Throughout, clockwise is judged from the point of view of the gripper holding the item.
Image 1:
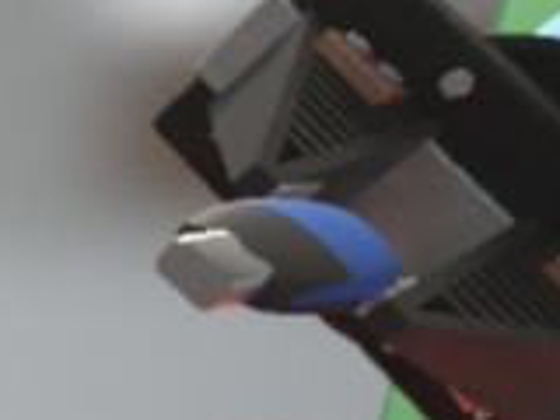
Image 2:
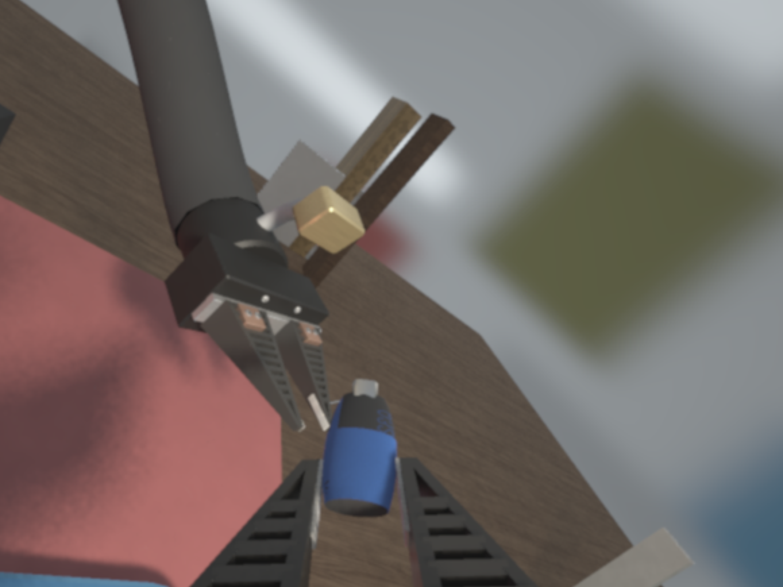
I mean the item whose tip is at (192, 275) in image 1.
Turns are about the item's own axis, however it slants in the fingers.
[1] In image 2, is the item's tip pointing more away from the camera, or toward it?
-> Away
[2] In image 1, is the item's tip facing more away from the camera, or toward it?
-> Toward
